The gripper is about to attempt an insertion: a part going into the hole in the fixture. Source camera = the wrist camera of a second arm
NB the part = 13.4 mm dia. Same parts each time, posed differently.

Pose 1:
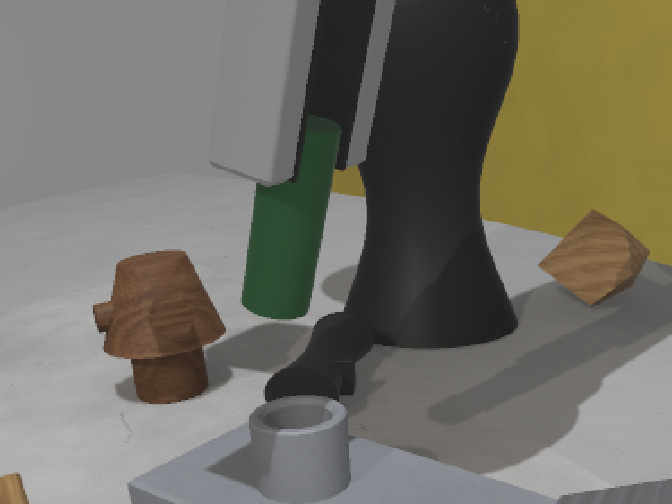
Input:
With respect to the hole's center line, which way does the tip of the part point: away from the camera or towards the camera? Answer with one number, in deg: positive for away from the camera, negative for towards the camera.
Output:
12
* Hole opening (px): (297, 412)
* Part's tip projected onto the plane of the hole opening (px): (286, 411)
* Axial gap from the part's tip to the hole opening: 23 mm

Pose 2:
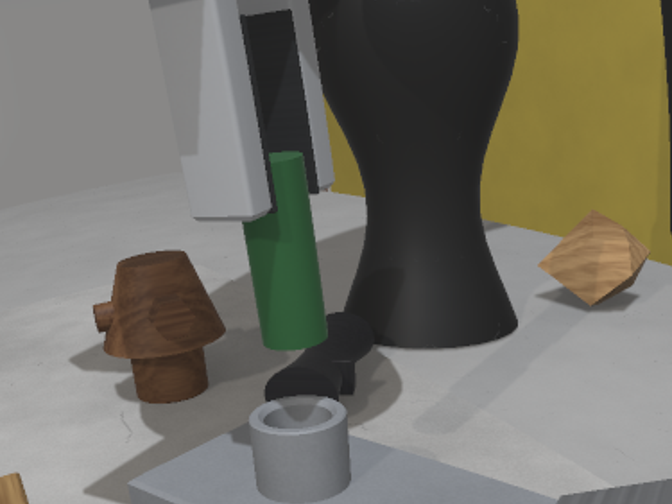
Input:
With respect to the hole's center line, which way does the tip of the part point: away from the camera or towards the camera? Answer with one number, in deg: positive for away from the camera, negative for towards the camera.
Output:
3
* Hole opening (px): (297, 412)
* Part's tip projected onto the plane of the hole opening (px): (301, 404)
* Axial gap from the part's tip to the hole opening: 15 mm

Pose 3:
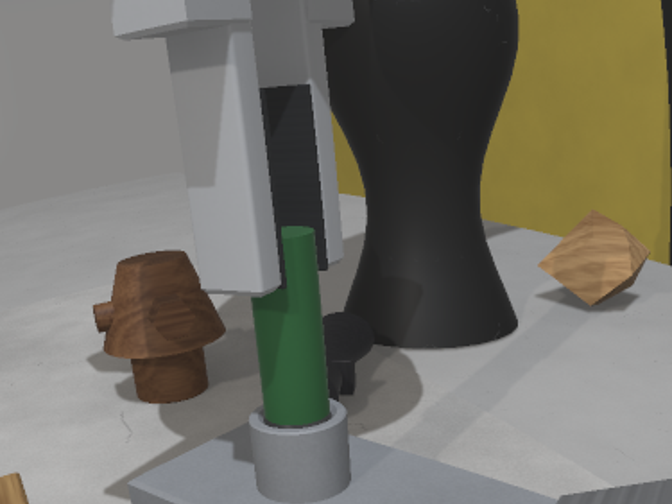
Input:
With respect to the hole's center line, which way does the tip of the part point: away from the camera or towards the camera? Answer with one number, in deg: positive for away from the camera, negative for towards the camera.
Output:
0
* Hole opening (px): (297, 412)
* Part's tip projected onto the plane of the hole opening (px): (297, 412)
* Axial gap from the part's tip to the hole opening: 0 mm

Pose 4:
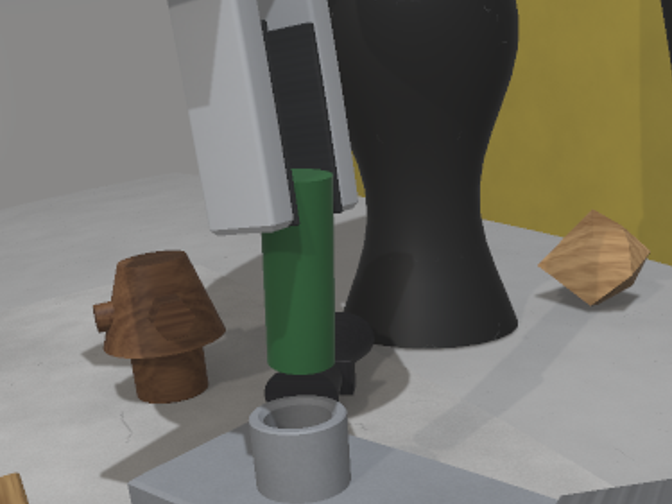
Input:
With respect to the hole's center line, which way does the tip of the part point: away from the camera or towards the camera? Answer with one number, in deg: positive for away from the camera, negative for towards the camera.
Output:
5
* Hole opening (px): (297, 412)
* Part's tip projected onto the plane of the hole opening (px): (306, 414)
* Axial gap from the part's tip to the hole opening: 12 mm

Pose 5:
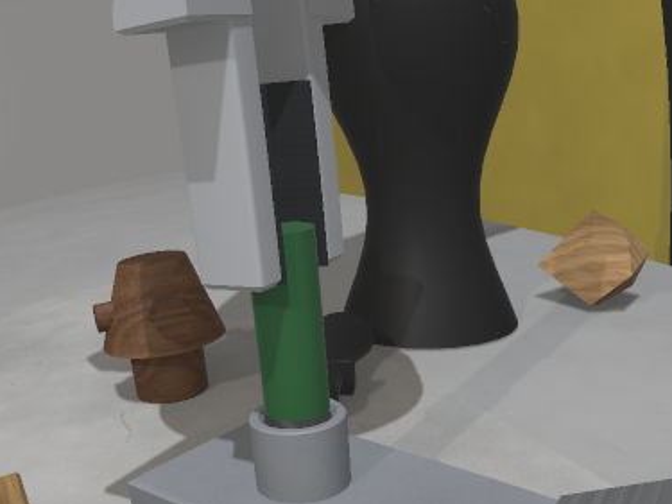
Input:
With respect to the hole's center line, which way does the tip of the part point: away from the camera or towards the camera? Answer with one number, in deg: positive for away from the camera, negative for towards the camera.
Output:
0
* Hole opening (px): (297, 412)
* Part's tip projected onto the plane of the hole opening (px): (297, 412)
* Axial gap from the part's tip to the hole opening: 1 mm

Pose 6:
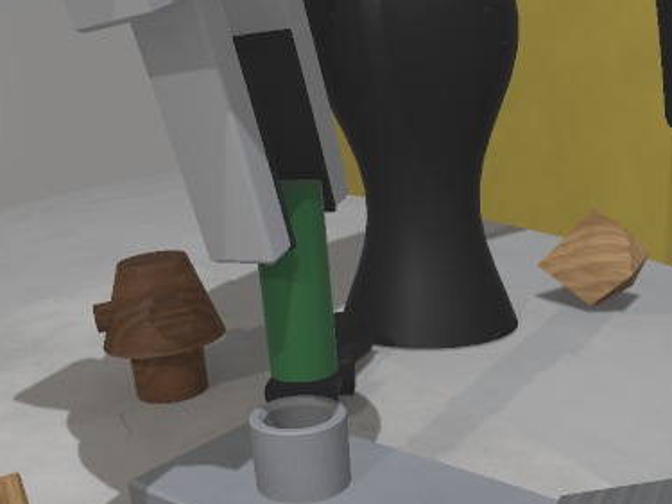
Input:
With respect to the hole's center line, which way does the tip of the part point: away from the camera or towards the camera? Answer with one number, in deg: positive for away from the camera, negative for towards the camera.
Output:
0
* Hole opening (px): (297, 412)
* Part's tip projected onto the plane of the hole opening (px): (308, 414)
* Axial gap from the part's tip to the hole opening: 10 mm
